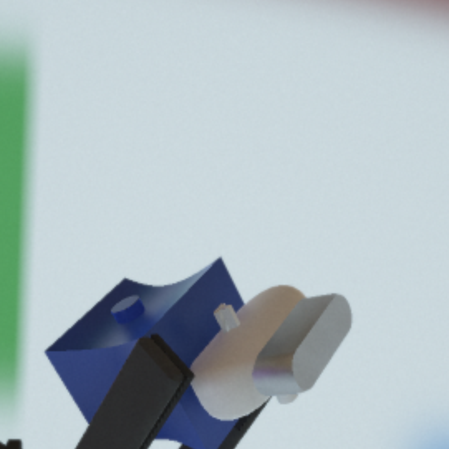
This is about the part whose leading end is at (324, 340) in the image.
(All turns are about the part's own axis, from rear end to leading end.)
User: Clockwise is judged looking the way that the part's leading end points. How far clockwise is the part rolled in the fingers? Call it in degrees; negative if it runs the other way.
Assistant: +28
